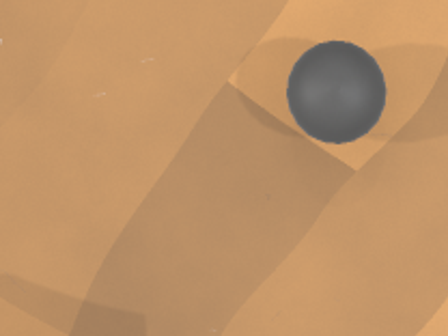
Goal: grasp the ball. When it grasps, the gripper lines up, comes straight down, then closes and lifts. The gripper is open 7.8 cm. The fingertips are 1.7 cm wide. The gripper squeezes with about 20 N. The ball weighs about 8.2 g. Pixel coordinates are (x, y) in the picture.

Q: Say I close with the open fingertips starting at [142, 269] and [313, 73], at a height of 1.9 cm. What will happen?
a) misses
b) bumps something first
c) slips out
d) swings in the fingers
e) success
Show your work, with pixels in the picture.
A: Way in: a finger hits the ball at [331, 81].
Answer: b
